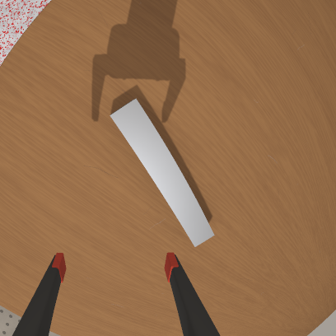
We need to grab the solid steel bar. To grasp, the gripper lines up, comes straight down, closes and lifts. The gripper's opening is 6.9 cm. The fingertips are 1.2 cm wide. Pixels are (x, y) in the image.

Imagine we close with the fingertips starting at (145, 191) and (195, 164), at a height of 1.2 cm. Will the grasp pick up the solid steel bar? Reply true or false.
true
